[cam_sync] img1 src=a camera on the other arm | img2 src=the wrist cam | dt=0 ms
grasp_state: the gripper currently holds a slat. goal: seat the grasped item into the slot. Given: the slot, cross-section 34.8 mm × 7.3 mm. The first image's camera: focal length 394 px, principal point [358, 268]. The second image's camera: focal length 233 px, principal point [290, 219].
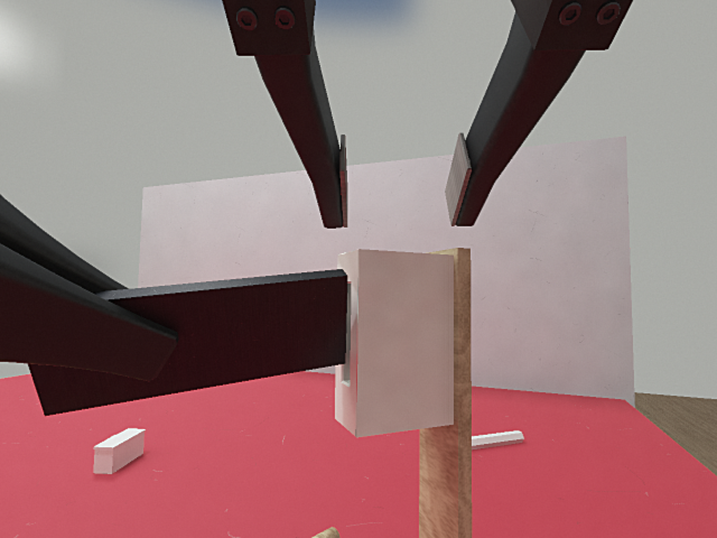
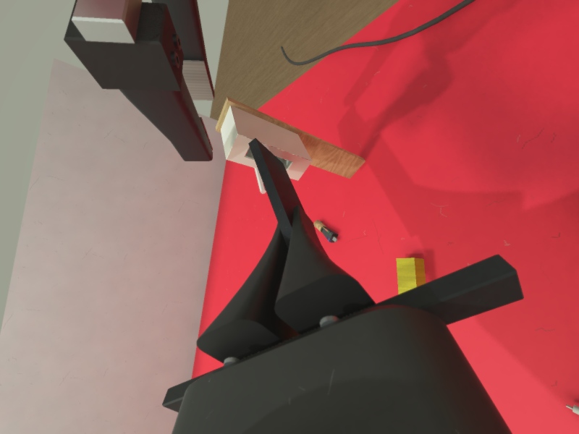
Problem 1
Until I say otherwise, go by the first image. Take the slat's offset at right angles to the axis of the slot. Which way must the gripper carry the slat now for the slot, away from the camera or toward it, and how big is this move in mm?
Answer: Away from the camera, 5.3 mm.
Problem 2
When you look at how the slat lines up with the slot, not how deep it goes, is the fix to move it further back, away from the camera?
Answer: Yes
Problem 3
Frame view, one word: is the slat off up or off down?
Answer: up
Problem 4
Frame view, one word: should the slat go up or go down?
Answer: down
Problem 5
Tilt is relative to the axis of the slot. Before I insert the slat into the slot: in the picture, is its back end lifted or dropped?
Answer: Dropped
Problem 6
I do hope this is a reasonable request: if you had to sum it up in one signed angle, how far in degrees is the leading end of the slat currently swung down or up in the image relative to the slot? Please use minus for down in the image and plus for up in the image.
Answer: +7°
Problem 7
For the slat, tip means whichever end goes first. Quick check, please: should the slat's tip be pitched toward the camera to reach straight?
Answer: No
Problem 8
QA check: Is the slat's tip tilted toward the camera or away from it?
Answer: The tip is tilted 5° toward the camera.
